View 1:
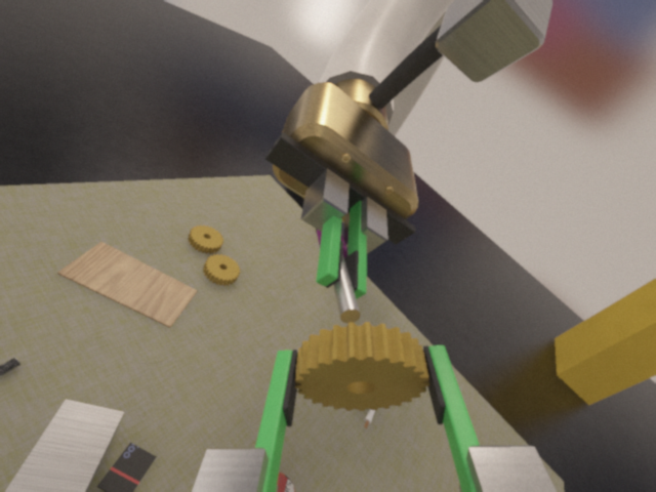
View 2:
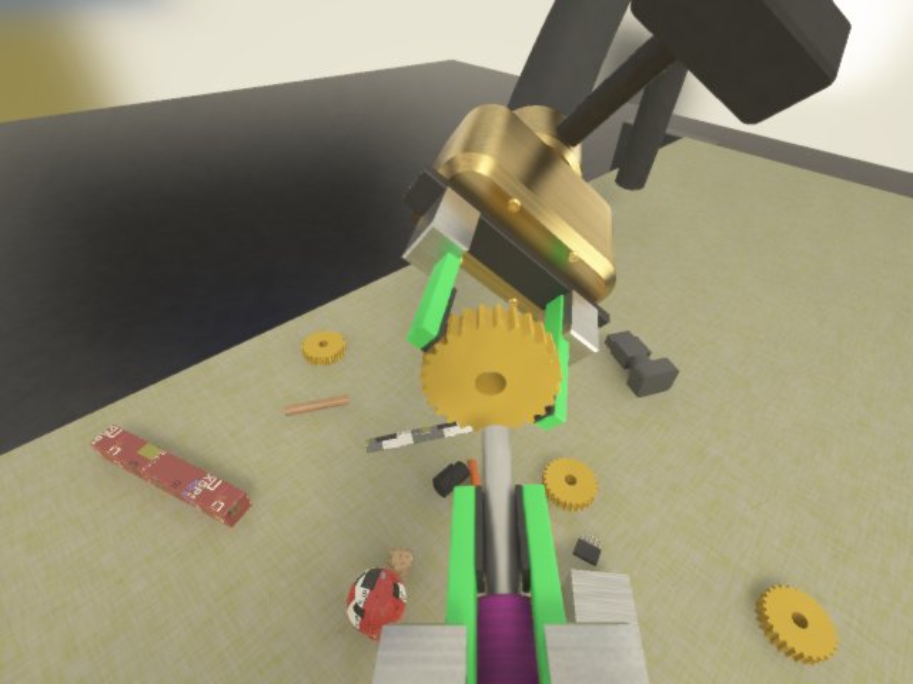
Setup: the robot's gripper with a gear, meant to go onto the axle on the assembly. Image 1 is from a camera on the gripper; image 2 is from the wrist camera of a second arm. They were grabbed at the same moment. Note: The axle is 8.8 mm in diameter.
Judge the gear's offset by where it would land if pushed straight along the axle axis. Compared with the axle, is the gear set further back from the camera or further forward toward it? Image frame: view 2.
Further back
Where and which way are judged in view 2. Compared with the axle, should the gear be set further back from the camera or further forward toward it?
Further forward
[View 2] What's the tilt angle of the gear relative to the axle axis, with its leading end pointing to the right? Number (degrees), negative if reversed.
0
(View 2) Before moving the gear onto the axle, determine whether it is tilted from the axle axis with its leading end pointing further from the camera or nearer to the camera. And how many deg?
nearer, 14°
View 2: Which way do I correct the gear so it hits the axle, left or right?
right
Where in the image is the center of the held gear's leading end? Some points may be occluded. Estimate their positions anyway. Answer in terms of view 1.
(359, 355)
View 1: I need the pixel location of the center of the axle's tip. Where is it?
(350, 316)
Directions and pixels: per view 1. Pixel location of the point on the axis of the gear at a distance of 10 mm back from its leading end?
(361, 382)
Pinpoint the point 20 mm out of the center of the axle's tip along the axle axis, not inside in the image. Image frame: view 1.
(360, 355)
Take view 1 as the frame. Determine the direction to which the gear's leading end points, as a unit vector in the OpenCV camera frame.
[0.01, -0.71, 0.71]
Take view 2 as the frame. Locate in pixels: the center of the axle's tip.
(495, 432)
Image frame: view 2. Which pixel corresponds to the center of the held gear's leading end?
(490, 383)
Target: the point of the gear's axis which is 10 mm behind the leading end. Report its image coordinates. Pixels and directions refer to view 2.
(489, 364)
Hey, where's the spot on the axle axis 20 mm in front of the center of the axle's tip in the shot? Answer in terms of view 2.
(493, 378)
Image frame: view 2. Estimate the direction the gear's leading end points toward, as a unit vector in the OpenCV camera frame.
[-0.03, 0.59, -0.81]
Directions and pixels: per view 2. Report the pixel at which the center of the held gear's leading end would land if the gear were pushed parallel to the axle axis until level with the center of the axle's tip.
(492, 434)
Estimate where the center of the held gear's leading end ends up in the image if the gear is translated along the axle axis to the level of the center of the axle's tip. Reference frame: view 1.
(350, 319)
